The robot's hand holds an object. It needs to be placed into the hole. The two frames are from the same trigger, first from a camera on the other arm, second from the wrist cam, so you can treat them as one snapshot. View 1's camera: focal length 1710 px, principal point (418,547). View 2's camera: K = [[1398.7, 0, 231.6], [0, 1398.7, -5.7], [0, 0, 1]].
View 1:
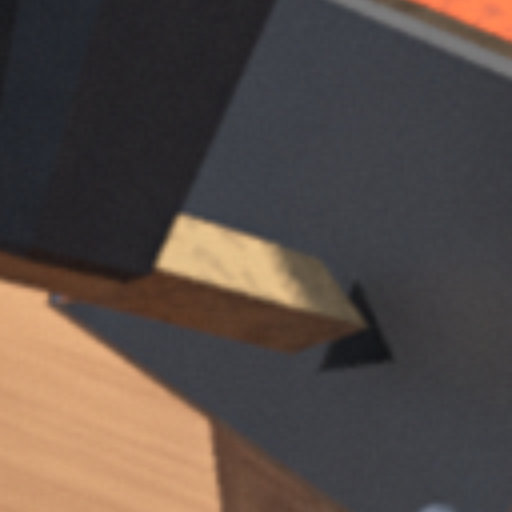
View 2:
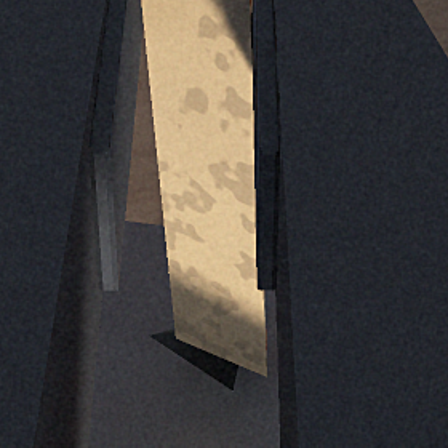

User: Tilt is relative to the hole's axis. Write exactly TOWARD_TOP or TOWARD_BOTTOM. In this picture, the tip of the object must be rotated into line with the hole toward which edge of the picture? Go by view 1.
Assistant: TOWARD_TOP

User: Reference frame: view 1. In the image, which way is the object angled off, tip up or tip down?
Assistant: Tip down

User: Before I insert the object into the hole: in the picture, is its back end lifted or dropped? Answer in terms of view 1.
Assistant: Lifted

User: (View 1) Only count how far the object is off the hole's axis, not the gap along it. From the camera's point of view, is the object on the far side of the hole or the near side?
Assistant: The far side

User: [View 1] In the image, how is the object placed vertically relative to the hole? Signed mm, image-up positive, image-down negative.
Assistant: +1.7 mm

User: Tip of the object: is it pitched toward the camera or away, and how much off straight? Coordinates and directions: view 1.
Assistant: Away, 3°

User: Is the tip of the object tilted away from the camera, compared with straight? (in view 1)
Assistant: Yes

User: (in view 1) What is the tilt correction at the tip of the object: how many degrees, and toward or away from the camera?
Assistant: 3° toward the camera

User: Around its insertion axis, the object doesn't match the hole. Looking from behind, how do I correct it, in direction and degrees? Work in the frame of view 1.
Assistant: Clockwise by 10°

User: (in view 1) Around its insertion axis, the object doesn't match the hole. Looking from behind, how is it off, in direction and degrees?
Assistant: Counter-clockwise by 10°

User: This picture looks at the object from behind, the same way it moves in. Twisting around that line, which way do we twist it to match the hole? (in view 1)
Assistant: Clockwise.
